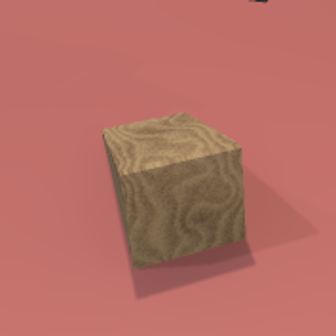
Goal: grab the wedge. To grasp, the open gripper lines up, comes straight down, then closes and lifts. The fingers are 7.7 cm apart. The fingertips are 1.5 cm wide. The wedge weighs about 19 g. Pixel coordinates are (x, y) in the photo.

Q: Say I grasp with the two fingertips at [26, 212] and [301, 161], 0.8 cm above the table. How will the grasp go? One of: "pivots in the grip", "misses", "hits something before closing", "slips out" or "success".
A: success
